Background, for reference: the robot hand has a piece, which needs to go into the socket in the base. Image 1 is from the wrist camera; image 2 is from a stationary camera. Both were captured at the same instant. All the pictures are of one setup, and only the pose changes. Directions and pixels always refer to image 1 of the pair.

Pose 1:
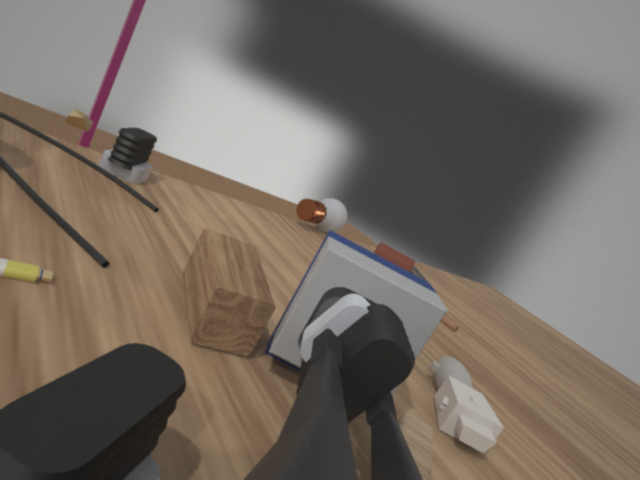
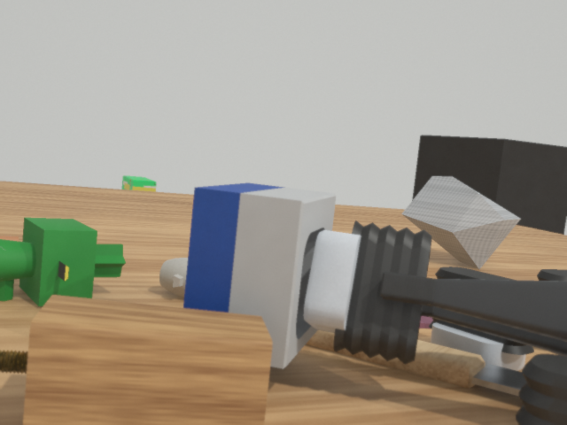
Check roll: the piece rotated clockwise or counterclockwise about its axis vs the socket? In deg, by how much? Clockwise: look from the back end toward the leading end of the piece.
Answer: 20° clockwise

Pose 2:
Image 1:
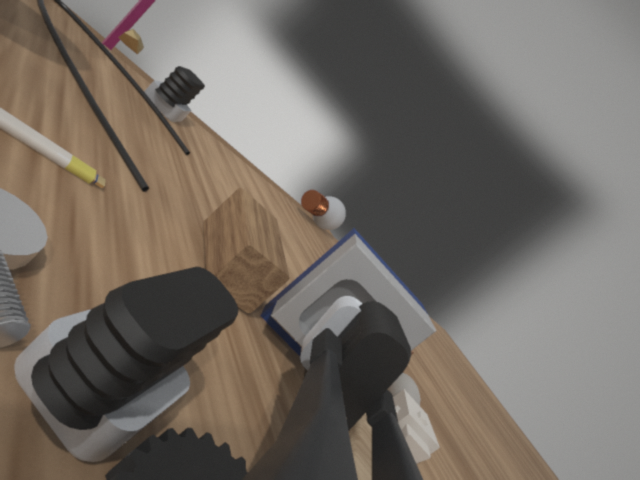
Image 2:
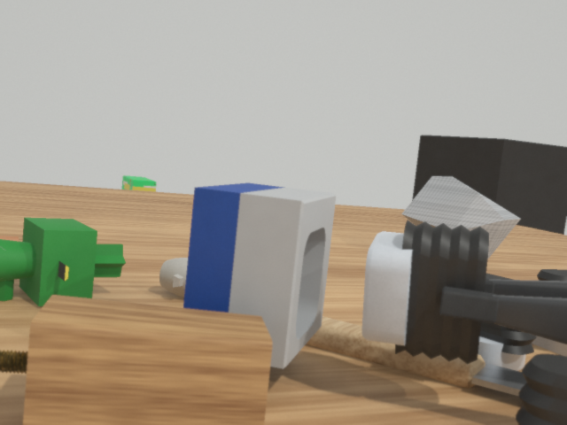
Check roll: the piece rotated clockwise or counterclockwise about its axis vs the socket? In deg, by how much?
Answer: 9° counterclockwise
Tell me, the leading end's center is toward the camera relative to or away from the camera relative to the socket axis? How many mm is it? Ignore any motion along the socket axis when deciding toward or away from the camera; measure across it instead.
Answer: 2 mm toward

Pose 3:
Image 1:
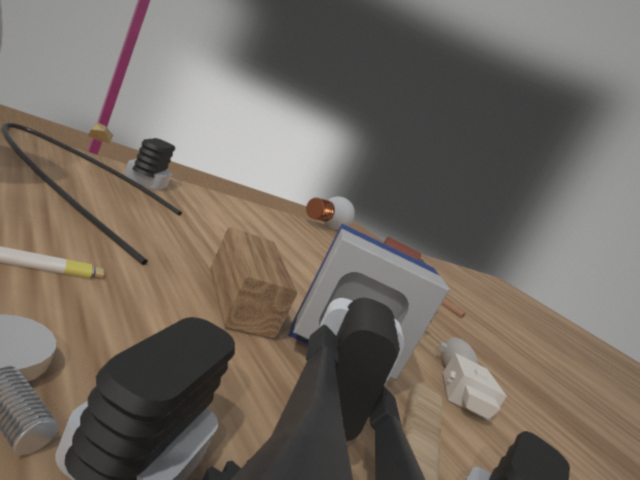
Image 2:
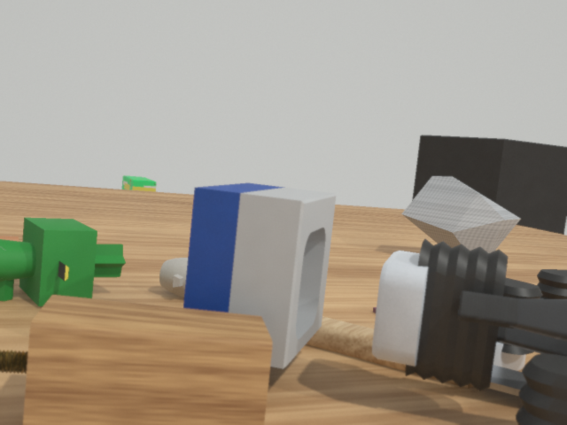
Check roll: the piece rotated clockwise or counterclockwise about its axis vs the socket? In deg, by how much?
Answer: 4° counterclockwise
